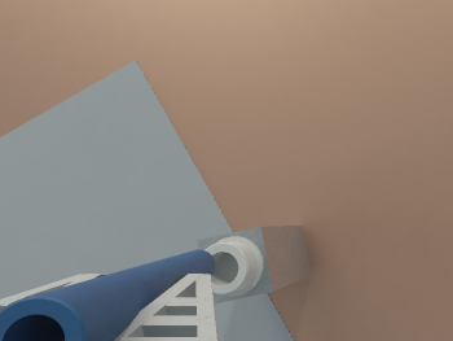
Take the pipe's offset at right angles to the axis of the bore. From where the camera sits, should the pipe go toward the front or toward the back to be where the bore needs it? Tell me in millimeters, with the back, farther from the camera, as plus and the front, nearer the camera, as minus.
-2.7 mm
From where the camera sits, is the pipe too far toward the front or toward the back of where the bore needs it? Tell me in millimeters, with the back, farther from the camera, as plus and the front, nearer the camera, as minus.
+2.7 mm
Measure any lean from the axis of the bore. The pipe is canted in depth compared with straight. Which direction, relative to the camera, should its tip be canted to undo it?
Toward the camera
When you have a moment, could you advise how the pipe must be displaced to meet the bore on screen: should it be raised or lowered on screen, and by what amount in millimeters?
Lowered, 2.8 mm
